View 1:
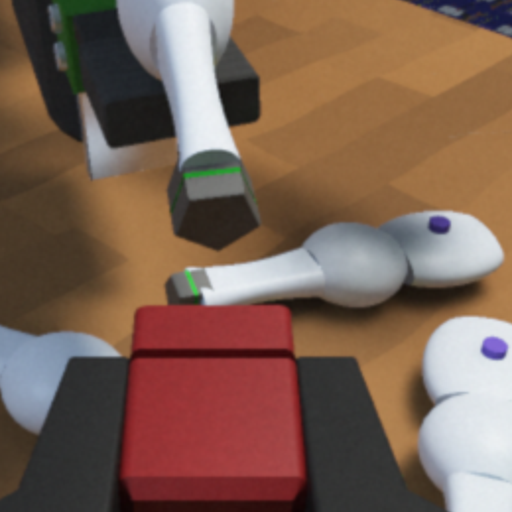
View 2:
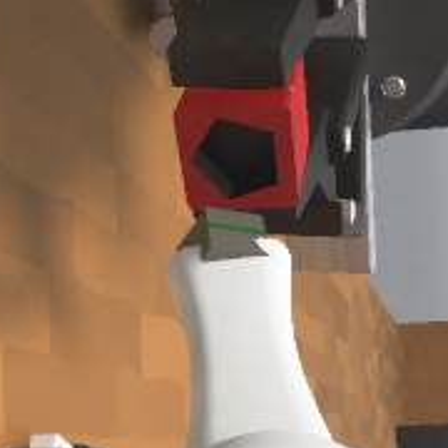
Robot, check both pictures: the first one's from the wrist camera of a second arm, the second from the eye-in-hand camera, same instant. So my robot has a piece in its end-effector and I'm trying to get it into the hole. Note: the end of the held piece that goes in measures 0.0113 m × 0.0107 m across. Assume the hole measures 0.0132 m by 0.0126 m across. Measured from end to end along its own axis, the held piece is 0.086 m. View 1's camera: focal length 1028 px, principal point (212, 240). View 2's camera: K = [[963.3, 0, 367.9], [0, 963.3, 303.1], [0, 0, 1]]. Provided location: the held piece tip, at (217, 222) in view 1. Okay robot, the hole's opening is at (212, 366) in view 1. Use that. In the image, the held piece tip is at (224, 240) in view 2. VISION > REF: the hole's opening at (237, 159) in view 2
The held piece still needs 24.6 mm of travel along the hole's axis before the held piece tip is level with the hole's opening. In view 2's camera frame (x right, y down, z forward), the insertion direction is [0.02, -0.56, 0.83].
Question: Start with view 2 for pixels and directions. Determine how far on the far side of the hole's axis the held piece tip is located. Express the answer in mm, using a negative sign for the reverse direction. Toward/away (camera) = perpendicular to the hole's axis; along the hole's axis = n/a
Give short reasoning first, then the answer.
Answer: View 2: tip at (224, 240), hole at (237, 159)
View 1: tip at (217, 222), hole at (212, 366)
Let g be the gap along the axis, d the offset away from view 2's camera, and s the offset to the right in view 2
s ≈ 1.4 mm
In view 2 it looks 10.0 mm out along the axis: 0.45 g + 0.89 d - 0.01 s = 10.0
In view 1 it looks 17.9 mm out along the axis: 0.68 g - 0.26 d + 0.69 s = 17.9
Solving: g = 24.5 mm, d = -1.1 mm
So: -1.1
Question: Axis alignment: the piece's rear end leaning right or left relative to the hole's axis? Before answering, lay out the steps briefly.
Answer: Tip at (224, 240)
30 mm back along its center line: (253, 419)
If it were straight, that would be at (181, 395)
The difference has a component of 76.3 px right
At about 10.17 px/mm, that's 76.3 / 10.17 = 7.5 mm
Its rear end leans asin(7.5 / 30) = 14° that way, so its tip points left
So: right
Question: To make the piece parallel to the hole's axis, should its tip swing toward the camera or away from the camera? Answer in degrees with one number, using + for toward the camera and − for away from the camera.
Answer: -3
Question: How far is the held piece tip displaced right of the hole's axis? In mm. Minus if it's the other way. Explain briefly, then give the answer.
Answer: Tip at (224, 240), hole at (237, 159)
Gap along the axis ≈ 24.6 mm
Pushed straight in, it lands at (248, 155)
Its miss has a component of 9.6 px right
Scale that way ≈ 7.01 px/mm
Offset = 9.6 / 7.01 = 1.4 mm
So: 1.4
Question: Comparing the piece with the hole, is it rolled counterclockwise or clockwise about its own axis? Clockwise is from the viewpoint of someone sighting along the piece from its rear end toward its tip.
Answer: clockwise
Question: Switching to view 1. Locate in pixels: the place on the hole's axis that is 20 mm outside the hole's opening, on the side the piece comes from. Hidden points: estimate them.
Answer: (212, 255)
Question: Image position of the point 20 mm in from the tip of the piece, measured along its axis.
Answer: (197, 116)
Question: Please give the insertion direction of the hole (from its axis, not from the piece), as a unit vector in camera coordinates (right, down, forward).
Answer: [0.00, 0.58, -0.81]
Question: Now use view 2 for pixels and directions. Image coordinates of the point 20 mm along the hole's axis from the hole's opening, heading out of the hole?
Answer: (216, 227)
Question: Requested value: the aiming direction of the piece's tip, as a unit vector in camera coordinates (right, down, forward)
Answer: [-0.20, -0.65, 0.73]
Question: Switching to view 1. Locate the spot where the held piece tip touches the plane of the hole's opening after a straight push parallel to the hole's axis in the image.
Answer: (218, 354)
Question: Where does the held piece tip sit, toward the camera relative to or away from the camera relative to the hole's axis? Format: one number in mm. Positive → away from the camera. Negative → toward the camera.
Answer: -1.7
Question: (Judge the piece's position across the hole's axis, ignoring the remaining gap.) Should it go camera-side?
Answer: No.
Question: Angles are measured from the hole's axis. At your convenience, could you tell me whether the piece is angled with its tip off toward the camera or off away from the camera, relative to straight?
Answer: Away
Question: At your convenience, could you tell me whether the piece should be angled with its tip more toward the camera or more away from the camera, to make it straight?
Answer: Toward
